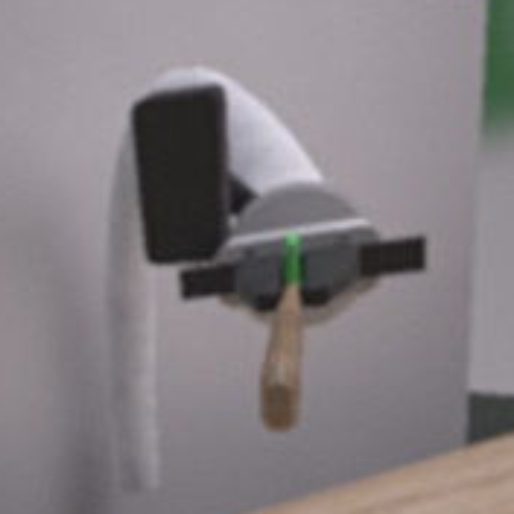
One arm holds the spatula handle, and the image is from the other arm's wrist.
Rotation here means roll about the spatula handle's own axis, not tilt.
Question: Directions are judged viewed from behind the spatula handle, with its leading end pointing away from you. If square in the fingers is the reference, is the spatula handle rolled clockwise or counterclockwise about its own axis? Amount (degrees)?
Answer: 2.3° counterclockwise
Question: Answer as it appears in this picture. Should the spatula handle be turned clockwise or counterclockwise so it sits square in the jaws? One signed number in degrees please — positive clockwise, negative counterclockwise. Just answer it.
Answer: -2.3
